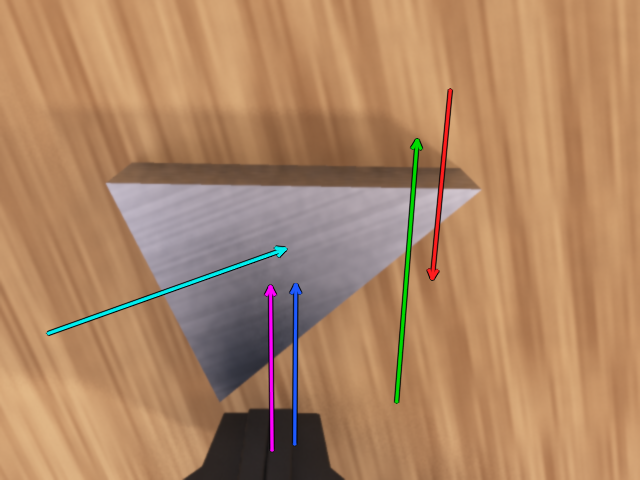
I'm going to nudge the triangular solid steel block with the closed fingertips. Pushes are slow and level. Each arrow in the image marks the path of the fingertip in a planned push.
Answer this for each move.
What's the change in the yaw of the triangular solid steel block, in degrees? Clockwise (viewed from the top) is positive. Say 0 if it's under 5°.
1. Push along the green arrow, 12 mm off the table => -37
